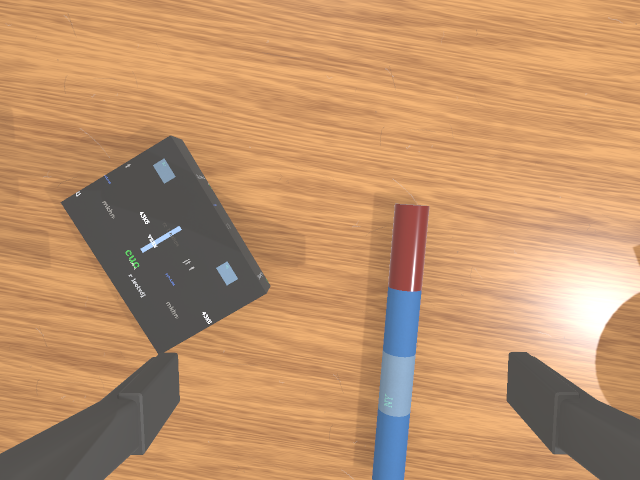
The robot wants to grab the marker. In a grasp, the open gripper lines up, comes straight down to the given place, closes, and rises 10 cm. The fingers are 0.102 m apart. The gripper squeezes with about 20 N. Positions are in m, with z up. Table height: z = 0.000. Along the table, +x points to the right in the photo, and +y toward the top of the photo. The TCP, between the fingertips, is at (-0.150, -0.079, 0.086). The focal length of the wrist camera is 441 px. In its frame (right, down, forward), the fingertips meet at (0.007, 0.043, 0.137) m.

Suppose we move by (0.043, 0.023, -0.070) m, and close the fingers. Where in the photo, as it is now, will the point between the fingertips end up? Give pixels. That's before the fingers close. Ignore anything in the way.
(429, 265)

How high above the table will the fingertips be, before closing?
0.016 m

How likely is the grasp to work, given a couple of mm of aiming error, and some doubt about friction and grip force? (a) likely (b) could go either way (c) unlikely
c
